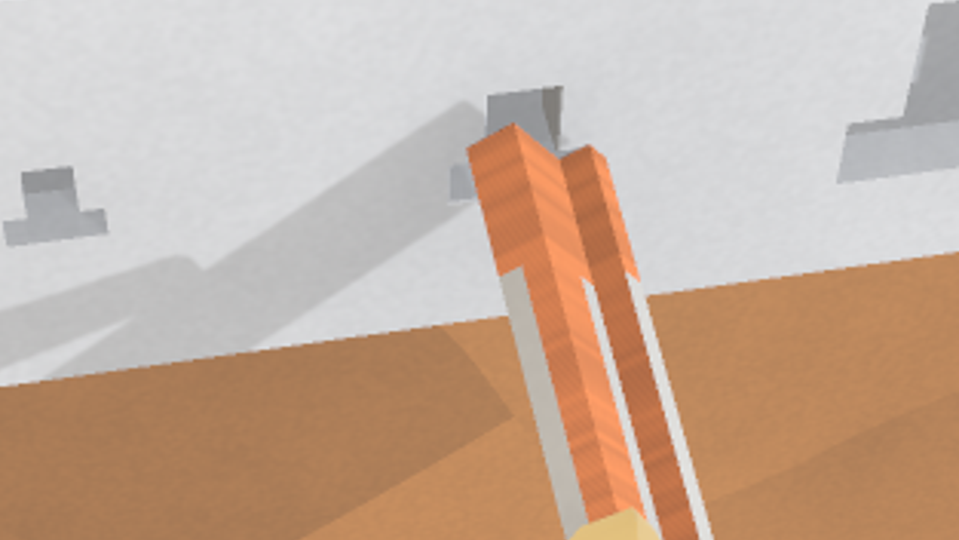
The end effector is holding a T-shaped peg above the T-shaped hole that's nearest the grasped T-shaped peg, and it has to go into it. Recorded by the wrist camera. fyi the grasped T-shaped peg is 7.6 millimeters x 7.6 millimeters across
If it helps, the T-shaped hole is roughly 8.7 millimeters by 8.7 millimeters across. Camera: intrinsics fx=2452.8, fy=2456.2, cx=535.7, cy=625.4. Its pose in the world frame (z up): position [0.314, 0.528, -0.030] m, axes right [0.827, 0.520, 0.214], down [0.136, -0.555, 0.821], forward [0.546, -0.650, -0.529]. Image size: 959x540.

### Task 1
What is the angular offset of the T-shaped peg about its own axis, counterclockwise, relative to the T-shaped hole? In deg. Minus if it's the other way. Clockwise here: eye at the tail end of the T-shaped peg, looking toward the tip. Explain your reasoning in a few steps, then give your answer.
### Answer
Across its tip, its midline runs from (468, 186) to (575, 129)
Matched to the T-shaped hole, that would run from (459, 167) to (582, 149)
So it's rolled about 35° counterclockwise
Final answer: 35
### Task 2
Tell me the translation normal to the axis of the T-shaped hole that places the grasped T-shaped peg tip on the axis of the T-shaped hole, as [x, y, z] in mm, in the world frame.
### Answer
[1.3, -1.0, 0.0]
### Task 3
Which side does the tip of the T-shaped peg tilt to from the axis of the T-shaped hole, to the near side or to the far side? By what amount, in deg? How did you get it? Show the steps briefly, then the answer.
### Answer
If it were straight, the T-shaped peg would be seen about 48° from end-on
It's seen about 57° from end-on
Its tail end leans 57 - 48 = 9° to the far side, so its tip points to the near side
Final answer: near side, 9°
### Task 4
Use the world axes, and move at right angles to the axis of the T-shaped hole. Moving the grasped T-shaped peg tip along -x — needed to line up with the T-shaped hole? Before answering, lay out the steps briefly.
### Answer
Move right ≈ 0.3 mm, along [0.73, 0.69, 0.00]
Move to the far side ≈ 1.6 mm, along [0.69, -0.73, 0.00]
x: 0.3 × 0.73 + 1.6 × 0.69 = 1.3 mm
Final answer: no
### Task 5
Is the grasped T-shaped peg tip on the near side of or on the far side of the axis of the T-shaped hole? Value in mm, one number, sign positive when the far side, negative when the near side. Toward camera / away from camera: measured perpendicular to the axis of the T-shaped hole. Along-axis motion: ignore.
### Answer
-1.6
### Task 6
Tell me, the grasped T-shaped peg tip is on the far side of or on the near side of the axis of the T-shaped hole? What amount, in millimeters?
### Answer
near side, 1.6 mm
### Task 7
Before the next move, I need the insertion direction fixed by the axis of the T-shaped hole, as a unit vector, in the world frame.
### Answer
[0.00, 0.00, -1.00]
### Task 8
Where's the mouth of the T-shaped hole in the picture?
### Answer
(521, 144)
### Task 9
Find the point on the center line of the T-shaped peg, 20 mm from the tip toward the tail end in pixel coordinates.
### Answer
(598, 448)
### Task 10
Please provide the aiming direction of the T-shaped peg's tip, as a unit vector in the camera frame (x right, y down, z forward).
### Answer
[-0.22, -0.90, 0.38]
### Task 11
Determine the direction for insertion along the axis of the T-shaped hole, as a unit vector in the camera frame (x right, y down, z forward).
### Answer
[-0.21, -0.82, 0.53]
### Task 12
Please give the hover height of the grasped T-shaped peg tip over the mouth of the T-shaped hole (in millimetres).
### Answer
2.5 mm
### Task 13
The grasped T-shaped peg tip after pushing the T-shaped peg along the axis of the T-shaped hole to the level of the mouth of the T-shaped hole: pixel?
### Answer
(512, 128)
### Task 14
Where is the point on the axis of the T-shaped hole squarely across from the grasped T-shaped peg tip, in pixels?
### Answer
(530, 174)
